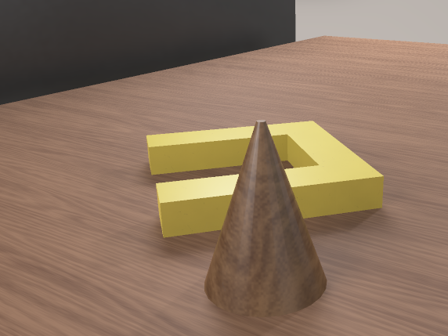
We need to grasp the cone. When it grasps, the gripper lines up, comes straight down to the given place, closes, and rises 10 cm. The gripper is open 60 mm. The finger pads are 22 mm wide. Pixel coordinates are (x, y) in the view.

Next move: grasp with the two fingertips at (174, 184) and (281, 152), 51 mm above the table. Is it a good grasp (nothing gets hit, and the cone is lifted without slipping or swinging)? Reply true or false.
false
